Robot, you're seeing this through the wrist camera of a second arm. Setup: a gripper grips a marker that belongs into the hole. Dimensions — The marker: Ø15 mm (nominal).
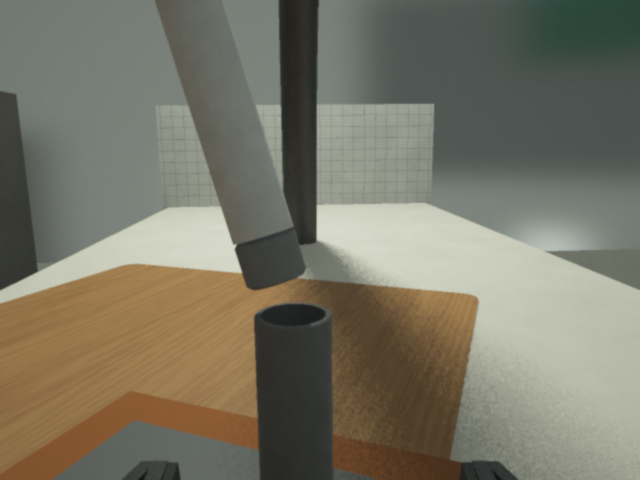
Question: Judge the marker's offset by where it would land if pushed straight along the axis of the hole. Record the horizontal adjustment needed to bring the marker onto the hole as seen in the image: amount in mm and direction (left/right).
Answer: 3.5 mm right
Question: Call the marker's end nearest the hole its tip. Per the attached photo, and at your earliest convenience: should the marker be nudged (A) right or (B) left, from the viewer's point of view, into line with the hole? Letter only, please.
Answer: A
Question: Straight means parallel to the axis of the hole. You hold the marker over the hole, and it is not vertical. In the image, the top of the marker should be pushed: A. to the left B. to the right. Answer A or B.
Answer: B
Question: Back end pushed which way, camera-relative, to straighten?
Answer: Toward the camera.
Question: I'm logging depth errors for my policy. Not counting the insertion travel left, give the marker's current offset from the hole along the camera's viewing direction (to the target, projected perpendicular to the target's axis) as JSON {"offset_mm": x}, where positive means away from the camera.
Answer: {"offset_mm": 1.1}
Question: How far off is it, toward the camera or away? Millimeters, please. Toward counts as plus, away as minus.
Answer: -1.1 mm
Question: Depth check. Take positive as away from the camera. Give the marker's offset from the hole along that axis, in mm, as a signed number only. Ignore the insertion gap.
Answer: +1.1
